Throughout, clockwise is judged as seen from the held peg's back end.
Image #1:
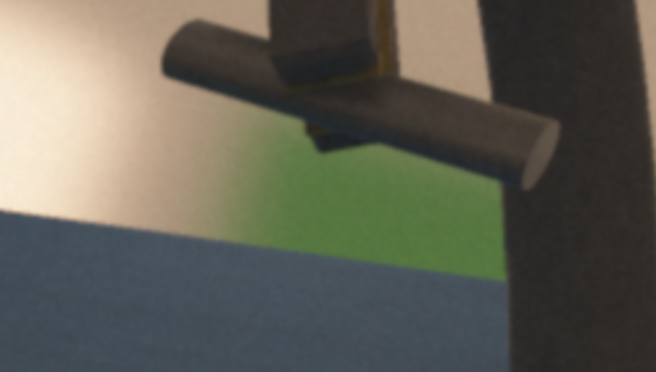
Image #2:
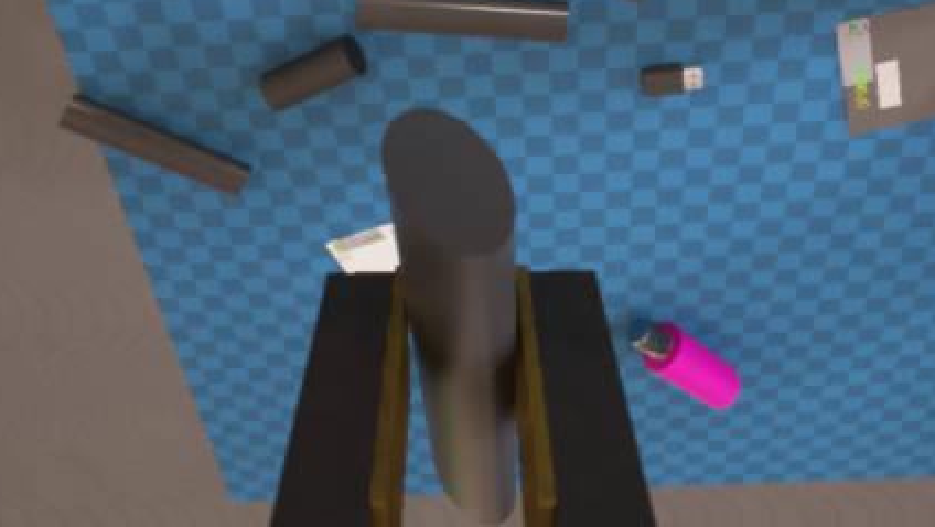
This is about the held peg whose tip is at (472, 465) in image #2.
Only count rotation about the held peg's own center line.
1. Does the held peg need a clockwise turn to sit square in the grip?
yes
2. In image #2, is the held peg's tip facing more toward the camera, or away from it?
away
